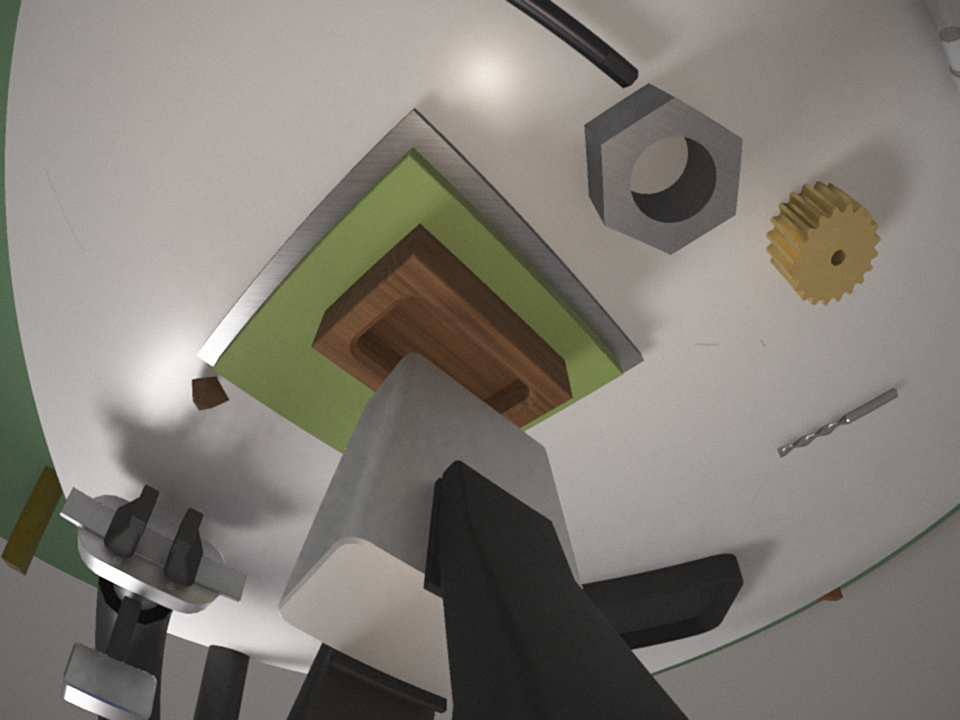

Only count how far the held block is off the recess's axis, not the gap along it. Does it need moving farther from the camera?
No.
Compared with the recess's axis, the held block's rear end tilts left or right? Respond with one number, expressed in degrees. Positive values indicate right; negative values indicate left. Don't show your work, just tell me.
-1
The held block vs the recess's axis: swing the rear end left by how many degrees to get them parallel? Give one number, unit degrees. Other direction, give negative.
-1
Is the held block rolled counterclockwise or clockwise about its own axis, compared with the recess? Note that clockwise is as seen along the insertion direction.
counterclockwise
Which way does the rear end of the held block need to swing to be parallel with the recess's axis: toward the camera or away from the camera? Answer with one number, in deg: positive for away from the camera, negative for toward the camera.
+22
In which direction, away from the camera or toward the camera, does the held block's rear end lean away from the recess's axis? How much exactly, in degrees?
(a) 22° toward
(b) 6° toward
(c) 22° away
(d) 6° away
a
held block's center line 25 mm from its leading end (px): x=453, y=484
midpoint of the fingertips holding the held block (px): x=443, y=553
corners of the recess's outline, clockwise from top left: x=349, y=348, x=414, y=294, x=536, y=398, x=471, y=436
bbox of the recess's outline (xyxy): [349, 294, 536, 436]
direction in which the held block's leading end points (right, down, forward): [-0.01, -0.33, 0.94]
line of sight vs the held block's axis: 28°
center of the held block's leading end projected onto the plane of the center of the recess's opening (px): x=457, y=385
